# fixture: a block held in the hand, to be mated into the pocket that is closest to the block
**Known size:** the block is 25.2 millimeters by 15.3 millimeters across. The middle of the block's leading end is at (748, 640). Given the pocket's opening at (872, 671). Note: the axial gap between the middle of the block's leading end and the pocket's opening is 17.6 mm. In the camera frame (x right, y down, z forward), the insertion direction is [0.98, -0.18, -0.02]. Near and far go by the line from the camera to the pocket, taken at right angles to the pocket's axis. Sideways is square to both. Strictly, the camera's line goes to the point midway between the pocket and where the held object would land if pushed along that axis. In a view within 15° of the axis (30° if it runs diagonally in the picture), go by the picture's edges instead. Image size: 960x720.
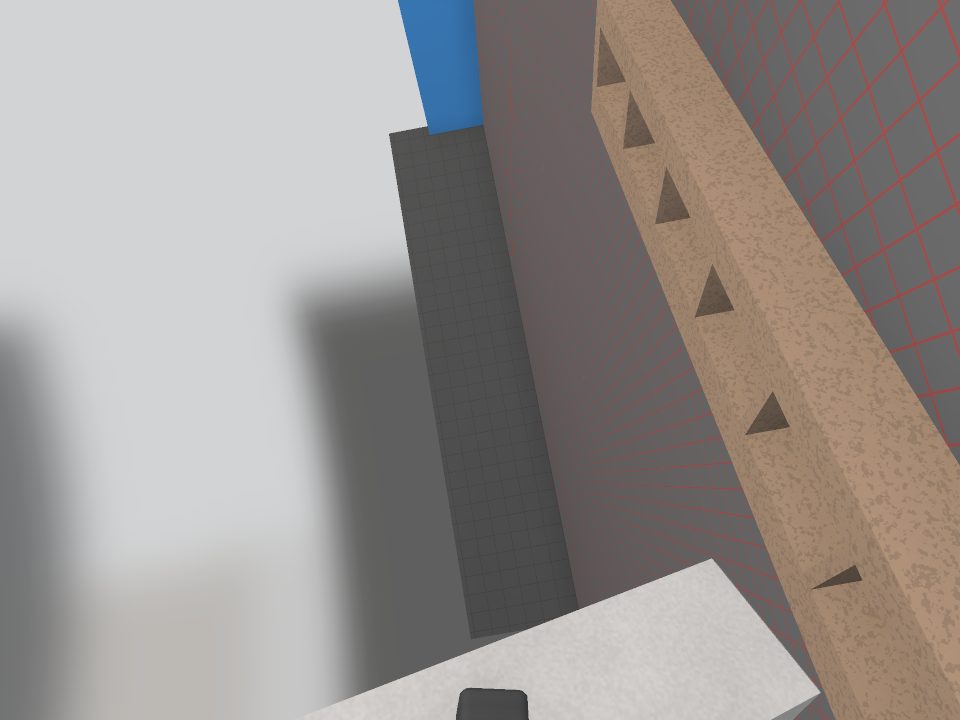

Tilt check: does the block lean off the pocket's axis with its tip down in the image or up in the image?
up
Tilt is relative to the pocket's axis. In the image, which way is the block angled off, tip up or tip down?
Tip up
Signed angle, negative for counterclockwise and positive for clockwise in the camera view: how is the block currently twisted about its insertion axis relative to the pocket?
-16.4°
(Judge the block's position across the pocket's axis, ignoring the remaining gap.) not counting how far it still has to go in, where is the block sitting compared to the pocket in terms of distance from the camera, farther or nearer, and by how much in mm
farther, 1.7 mm
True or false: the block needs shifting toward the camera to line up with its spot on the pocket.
True
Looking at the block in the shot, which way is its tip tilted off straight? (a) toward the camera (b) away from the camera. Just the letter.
b
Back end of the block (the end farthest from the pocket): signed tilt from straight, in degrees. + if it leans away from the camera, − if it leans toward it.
-19.6°
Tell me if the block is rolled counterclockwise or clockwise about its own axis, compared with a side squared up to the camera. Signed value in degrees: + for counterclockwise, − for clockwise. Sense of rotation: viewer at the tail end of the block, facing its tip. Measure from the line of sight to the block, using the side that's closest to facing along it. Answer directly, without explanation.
14.3
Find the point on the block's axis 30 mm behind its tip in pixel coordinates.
(608, 705)
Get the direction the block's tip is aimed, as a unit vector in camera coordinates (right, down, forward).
[0.91, -0.18, 0.37]
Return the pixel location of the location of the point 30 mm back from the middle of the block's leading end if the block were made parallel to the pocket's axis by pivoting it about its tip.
(582, 669)
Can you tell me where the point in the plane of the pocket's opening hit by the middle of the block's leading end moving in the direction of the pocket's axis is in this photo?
(846, 622)
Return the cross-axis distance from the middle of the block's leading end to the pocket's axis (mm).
8.0 mm
